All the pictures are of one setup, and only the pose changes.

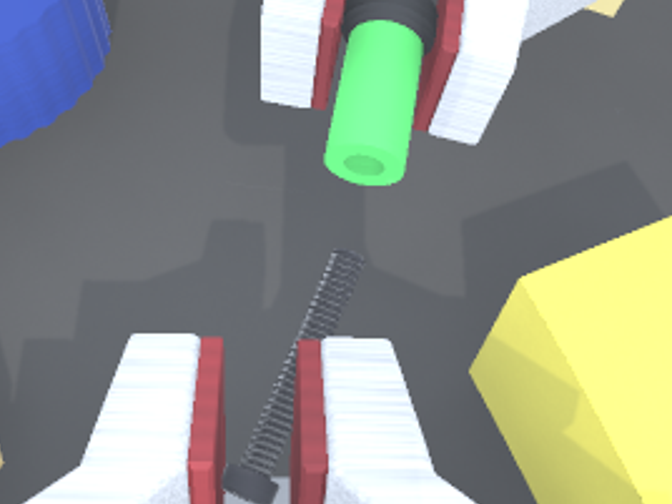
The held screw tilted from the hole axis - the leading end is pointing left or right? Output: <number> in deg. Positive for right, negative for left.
12

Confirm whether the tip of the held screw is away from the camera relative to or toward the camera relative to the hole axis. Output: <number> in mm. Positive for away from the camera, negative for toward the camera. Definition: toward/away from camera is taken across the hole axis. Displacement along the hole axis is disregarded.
-3.1
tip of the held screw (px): [349, 256]
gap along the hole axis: 13.8 mm

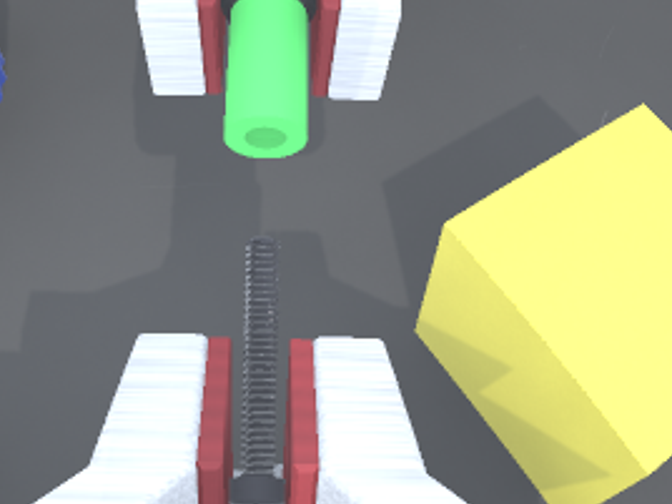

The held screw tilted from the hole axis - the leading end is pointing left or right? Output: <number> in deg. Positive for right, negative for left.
0

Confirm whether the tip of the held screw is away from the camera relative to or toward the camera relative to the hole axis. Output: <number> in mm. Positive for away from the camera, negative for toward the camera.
0.0
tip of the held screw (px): [262, 243]
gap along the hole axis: 14.1 mm

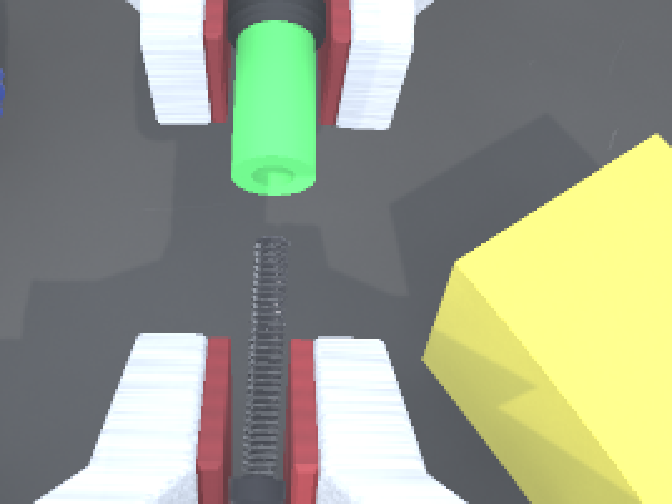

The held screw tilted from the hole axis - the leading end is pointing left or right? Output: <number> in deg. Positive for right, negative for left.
2

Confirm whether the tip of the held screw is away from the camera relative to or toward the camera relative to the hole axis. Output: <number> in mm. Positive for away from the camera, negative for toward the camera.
-0.5
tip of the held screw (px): [272, 241]
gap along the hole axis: 8.7 mm

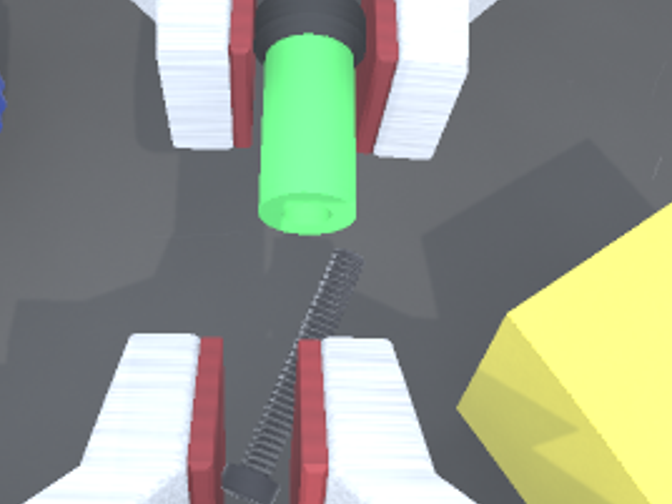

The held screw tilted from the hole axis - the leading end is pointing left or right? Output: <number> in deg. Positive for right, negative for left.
22

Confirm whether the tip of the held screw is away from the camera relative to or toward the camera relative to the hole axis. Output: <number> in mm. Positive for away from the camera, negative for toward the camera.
9.3
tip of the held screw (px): [349, 256]
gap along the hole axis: 0.8 mm
